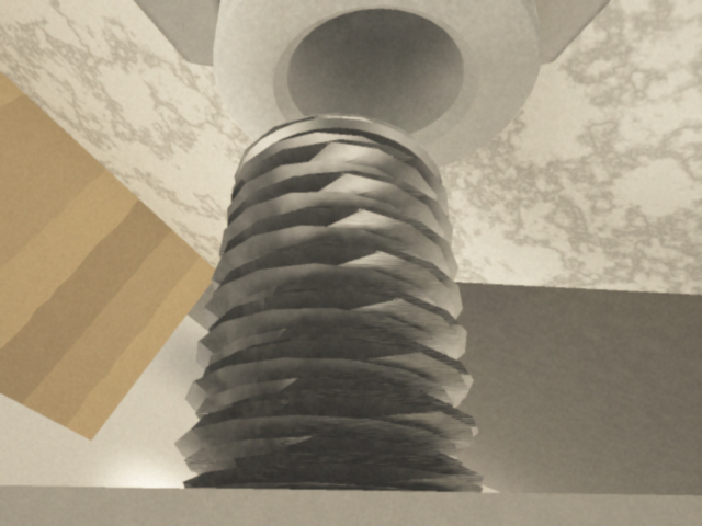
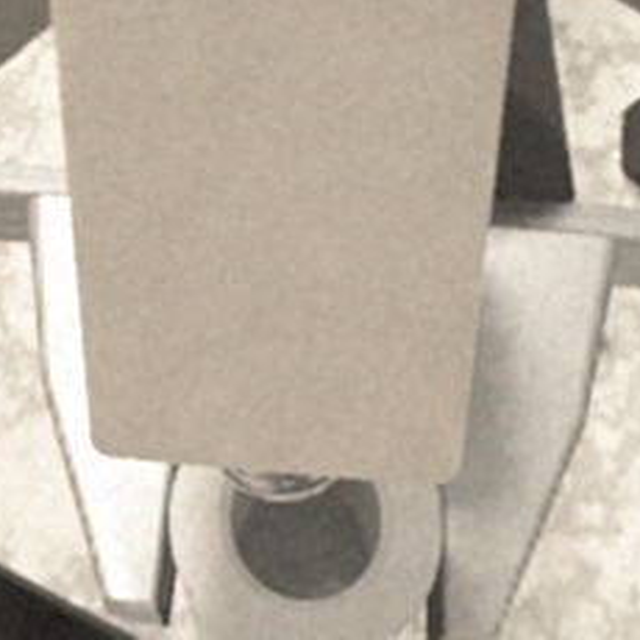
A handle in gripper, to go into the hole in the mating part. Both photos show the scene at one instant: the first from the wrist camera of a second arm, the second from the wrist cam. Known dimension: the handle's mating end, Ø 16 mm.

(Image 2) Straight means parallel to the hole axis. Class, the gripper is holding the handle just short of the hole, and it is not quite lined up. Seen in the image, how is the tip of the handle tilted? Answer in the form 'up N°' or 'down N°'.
down 11°
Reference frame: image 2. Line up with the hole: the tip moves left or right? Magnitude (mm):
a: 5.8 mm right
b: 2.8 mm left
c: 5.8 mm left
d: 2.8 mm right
d
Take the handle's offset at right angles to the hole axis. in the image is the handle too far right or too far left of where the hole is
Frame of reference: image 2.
too far left
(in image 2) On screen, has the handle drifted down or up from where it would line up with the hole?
Up
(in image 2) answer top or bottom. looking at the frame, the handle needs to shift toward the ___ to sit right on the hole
bottom
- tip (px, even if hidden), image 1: (339, 192)
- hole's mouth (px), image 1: (375, 95)
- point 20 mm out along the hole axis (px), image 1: (380, 290)
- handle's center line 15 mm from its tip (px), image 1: (332, 383)
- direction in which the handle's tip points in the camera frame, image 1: [0.01, -0.83, 0.56]
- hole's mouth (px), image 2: (305, 513)
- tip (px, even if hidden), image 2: (281, 430)
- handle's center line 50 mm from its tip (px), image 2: (286, 110)
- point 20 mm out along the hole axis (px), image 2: (311, 464)
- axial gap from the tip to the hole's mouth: 13.9 mm
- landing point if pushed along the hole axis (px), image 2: (280, 466)
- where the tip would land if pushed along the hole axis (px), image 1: (341, 55)
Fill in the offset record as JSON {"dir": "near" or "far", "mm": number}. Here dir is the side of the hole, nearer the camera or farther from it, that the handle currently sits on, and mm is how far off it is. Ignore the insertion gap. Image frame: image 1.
{"dir": "near", "mm": 4.9}
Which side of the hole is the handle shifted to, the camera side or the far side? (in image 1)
The camera side, 4.9 mm.
